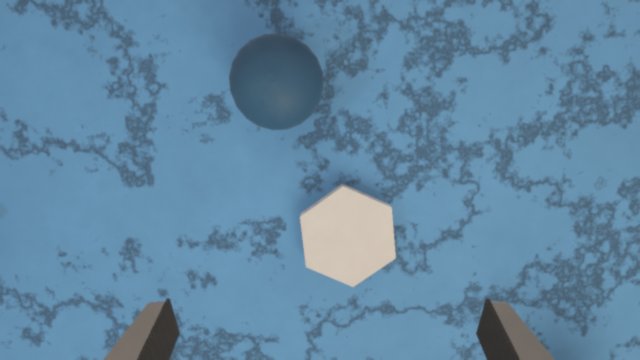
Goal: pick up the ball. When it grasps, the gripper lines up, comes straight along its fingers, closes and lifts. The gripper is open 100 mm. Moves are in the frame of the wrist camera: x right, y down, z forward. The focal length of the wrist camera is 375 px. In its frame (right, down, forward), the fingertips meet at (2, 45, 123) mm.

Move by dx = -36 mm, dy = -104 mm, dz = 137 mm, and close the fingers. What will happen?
It's held firmly, and lifts cleanly.
